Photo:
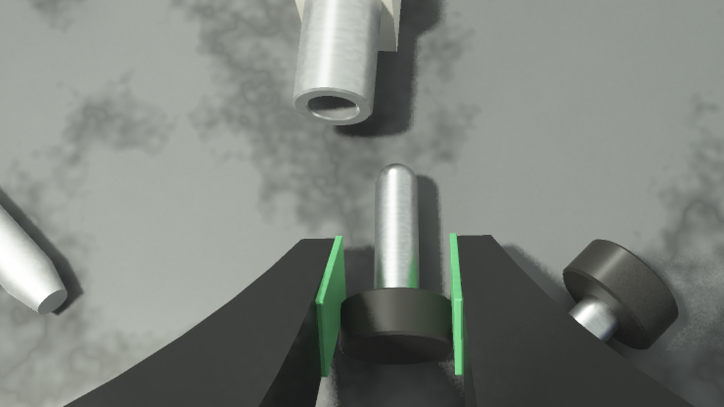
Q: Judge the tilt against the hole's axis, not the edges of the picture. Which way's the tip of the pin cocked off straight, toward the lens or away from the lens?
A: Away

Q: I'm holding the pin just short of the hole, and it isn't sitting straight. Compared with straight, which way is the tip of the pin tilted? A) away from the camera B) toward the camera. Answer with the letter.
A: A

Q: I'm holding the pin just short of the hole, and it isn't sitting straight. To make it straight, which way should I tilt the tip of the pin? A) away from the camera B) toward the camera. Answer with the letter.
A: B

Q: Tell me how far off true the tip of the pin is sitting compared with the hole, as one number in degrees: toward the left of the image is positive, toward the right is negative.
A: 4°

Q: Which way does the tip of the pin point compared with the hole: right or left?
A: Left

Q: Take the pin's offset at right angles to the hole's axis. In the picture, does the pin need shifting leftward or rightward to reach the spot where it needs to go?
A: It needs shifting leftward.

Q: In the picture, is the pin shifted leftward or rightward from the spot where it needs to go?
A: It's shifted rightward.

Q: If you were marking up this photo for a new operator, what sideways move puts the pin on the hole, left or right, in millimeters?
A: Left, 12 mm

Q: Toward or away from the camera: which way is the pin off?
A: Away from the camera
